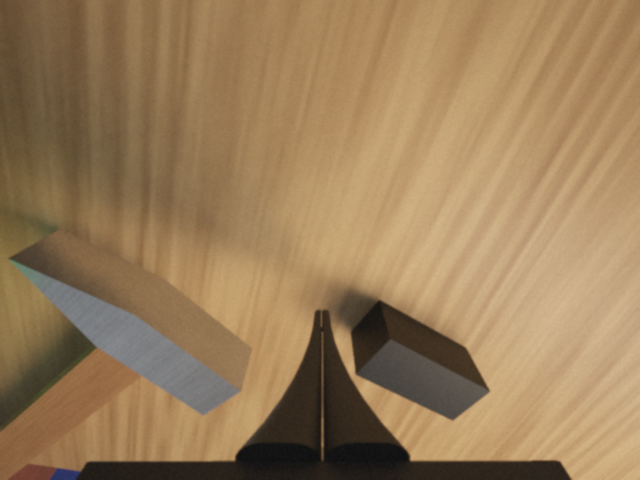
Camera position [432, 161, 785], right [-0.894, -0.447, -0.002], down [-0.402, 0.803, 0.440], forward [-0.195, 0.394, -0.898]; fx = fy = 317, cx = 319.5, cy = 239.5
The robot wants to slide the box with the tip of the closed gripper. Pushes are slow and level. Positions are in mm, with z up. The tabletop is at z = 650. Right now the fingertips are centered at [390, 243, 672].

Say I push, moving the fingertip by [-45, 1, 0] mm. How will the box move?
It slides, and turns clockwise by about 10° (seen from above).

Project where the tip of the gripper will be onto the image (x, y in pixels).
[404, 347]

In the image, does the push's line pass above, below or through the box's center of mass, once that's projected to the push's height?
Above it

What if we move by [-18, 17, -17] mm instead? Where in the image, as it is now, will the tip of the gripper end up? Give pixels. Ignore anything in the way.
[338, 326]
